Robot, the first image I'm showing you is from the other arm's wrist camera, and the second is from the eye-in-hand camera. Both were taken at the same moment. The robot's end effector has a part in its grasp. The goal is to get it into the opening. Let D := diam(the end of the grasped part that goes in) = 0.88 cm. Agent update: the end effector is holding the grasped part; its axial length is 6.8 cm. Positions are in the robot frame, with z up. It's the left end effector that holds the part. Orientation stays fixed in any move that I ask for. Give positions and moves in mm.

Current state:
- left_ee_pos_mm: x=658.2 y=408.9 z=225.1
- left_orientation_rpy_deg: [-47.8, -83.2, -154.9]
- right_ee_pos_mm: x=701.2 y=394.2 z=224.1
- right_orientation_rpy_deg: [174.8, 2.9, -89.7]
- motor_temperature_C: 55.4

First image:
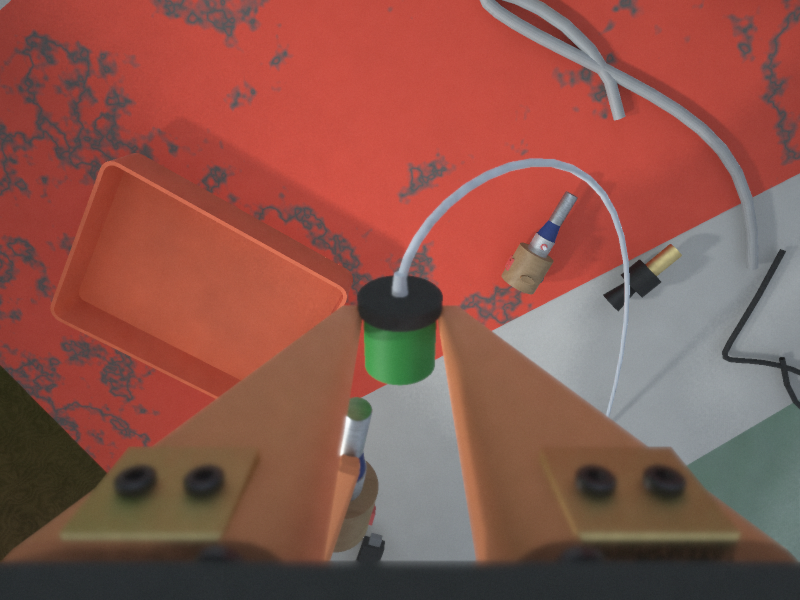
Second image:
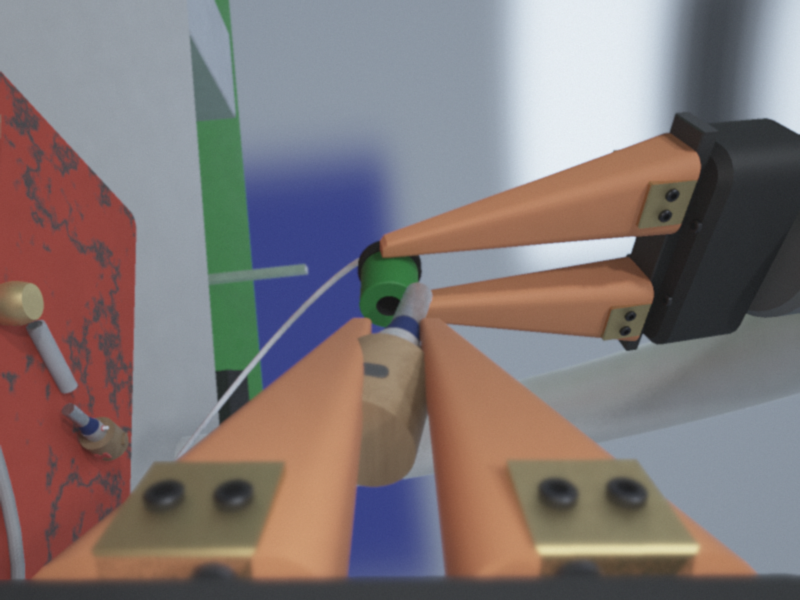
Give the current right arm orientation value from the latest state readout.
[174.8, 2.9, -89.7]

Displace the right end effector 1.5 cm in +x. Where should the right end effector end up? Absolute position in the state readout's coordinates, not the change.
x=716.2 y=394.2 z=224.1
